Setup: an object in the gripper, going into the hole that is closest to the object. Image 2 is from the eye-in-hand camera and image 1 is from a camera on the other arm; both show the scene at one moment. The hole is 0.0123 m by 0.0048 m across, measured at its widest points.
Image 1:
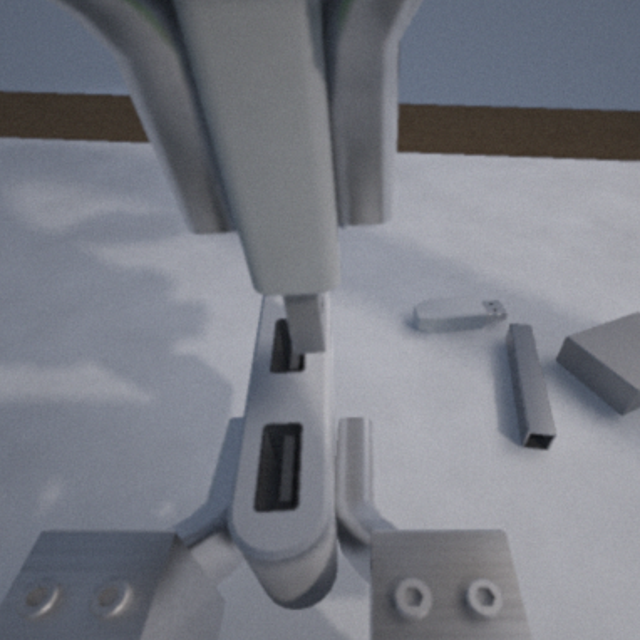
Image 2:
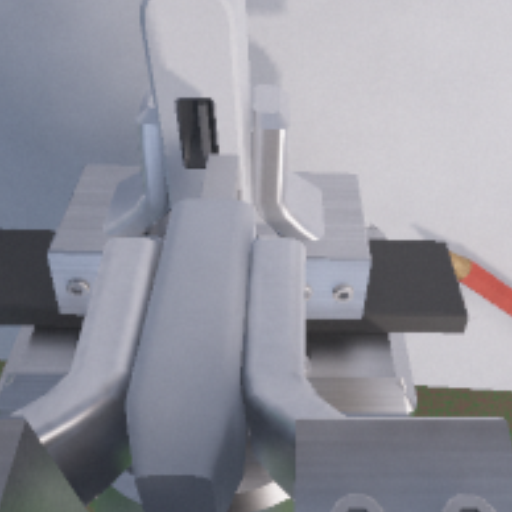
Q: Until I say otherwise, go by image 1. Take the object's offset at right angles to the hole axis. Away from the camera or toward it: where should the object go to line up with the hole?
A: Away from it
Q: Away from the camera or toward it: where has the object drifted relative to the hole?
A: Toward it
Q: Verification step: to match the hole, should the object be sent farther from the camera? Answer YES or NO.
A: YES
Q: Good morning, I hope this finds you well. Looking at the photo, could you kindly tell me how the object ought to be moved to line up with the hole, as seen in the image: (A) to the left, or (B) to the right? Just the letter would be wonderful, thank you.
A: A
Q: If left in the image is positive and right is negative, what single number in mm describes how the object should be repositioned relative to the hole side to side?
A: +4 mm
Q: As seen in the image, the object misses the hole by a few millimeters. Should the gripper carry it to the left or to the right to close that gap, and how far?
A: To the left, 4 mm
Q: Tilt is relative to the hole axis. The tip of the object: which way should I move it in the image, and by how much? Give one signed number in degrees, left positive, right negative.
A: 1.8°
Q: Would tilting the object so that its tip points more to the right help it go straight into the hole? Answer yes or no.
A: no
